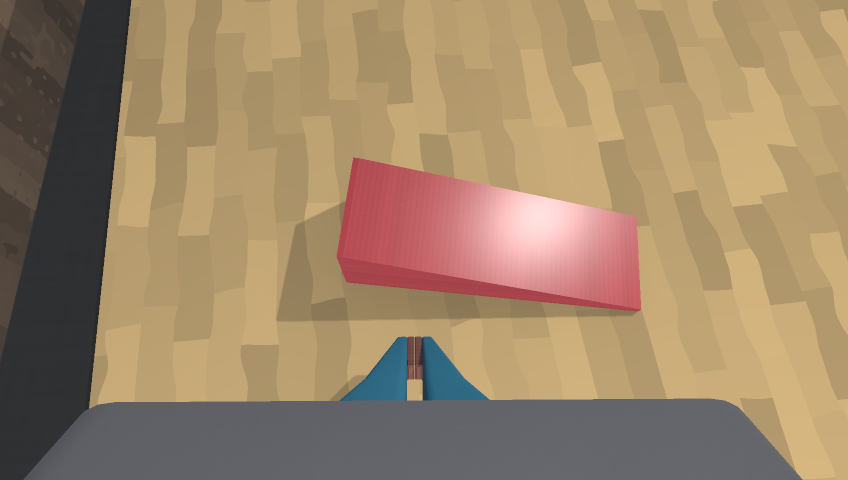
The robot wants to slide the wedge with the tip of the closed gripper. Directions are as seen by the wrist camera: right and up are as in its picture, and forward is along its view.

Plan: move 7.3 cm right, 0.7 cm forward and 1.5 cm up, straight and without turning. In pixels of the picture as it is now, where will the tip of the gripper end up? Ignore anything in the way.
[638, 291]

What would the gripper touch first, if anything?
Nothing
